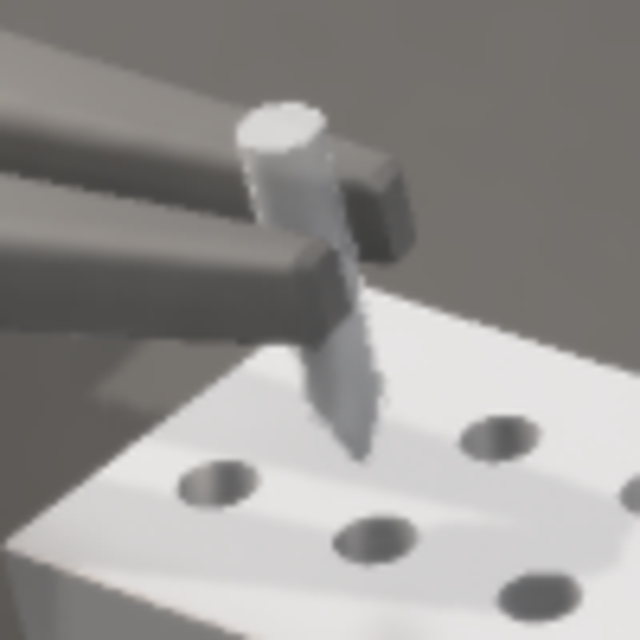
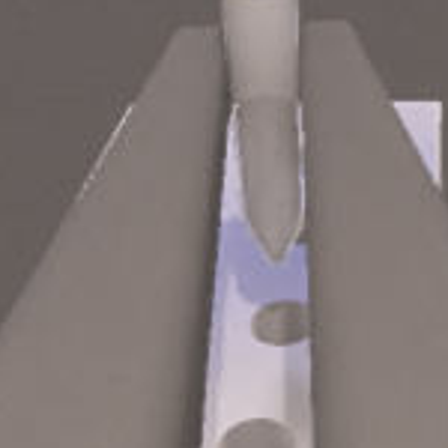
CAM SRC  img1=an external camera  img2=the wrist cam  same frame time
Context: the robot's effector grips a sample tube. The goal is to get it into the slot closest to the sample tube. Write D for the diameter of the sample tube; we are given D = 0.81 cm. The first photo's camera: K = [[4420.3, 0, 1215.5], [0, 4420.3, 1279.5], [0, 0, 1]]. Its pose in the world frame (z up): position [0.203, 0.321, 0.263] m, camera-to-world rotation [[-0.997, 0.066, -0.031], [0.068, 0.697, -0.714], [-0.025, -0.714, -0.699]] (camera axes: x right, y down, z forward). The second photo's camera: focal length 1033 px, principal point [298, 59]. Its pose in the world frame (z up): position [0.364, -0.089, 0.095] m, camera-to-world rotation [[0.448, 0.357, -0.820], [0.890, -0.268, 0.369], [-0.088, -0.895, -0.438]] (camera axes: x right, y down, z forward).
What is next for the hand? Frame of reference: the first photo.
Swing the sample tube's tail end 3° to the right, pivoting on its lower end. Then guide it straight in.
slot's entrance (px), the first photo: [376, 539]
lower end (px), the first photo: [362, 462]
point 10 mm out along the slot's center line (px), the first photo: [360, 455]
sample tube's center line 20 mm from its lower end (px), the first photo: [319, 289]
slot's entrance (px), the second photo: [283, 322]
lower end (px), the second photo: [276, 262]
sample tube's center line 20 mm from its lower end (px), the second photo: [267, 121]
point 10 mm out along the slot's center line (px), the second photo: [275, 257]
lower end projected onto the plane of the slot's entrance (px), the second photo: [283, 321]
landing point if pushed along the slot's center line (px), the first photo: [377, 540]
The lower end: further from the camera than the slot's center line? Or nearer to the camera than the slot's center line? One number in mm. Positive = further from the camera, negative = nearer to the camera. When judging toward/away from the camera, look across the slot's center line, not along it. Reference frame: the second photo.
0.1
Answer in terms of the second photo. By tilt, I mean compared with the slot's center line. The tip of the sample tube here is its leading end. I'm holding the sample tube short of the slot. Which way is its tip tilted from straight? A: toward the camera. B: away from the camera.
B
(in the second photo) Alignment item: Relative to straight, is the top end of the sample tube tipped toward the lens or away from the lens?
The top end is tipped 2° toward the lens.
